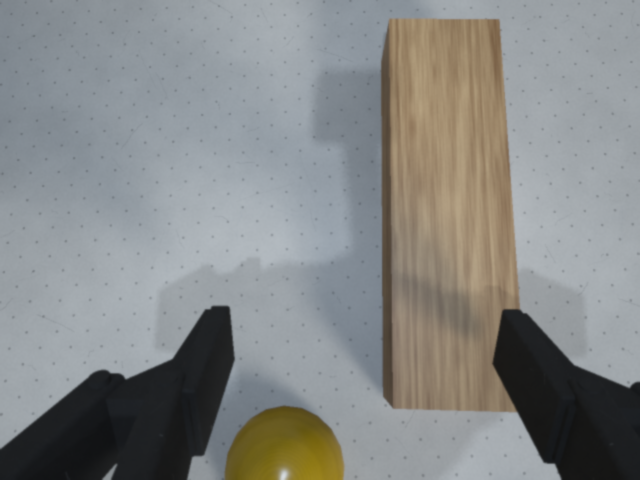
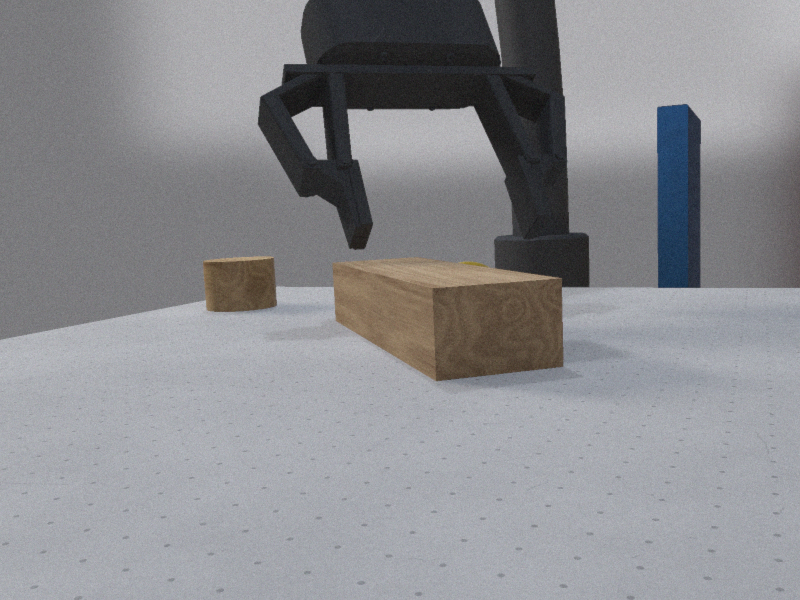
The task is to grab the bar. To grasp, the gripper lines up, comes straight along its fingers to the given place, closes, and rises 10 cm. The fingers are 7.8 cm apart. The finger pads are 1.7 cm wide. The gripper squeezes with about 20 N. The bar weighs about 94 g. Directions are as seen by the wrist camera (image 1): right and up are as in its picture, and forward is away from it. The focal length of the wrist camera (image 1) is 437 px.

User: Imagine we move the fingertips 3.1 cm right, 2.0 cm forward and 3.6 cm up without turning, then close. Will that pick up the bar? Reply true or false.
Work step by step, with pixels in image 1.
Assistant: Open fingertips: (334, 217) and (563, 219)
Their height above the table: 2.6 cm
Way in: clear.
The fingers overlap it by 0.7 cm from their tips.
Width at the pads: 4.0 cm
Once gripped, the pads press on it head-on.
Weight: about 94 g
Center of mass: (441, 206)
The pads can hold that.
Answer: true

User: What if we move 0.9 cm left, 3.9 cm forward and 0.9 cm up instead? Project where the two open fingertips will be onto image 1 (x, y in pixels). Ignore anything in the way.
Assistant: (228, 289) and (430, 291)

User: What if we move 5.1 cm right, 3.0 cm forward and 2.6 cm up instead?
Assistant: (388, 244) and (605, 246)
